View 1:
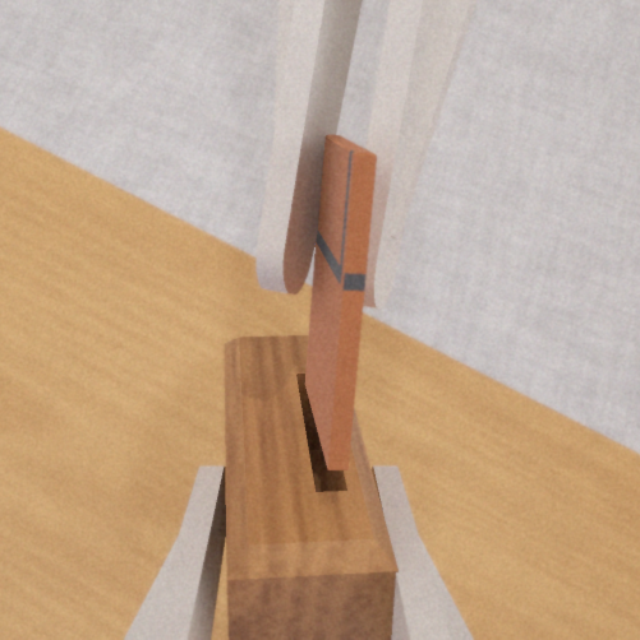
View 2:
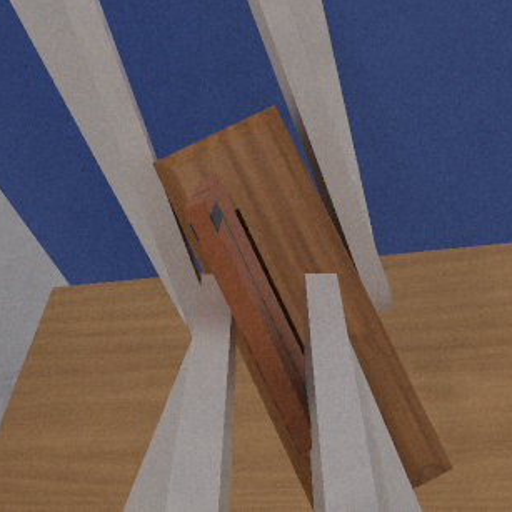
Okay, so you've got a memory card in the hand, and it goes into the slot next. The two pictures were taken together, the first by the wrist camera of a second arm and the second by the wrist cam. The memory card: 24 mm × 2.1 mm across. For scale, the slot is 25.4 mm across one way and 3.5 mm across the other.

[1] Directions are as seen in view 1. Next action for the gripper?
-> Swing the memory card's tail end 3° left and 10° closer to the camera, pivoting on its leading end. Move the memory card 0.6 mm left and 5.3 mm farther from the camera. Then slide it straight in.
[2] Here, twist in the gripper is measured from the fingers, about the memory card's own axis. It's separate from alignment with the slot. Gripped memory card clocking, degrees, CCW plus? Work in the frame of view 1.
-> +25°
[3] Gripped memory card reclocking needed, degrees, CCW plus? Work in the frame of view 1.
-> -25°
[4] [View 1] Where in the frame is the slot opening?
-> (319, 425)
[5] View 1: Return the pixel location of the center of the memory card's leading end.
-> (323, 423)
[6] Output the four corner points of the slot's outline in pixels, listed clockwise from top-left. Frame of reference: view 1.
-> (296, 373), (321, 373), (347, 490), (315, 492)
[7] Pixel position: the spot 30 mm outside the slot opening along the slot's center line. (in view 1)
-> (326, 192)
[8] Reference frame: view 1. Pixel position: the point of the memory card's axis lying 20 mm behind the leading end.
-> (337, 254)
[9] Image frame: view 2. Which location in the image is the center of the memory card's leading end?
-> (252, 268)
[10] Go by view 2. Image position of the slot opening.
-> (270, 309)
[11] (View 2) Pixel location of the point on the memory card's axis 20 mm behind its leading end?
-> (251, 301)
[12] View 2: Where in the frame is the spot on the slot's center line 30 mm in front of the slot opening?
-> (270, 313)
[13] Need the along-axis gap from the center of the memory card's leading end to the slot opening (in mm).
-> 3.9
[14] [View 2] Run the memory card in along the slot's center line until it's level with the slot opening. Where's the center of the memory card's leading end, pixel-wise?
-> (252, 269)
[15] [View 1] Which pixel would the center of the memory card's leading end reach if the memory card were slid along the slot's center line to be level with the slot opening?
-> (322, 451)
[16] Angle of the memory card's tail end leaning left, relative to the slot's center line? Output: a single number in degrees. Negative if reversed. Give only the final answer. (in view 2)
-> -1
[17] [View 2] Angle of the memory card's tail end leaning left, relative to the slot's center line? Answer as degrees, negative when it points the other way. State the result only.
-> -1
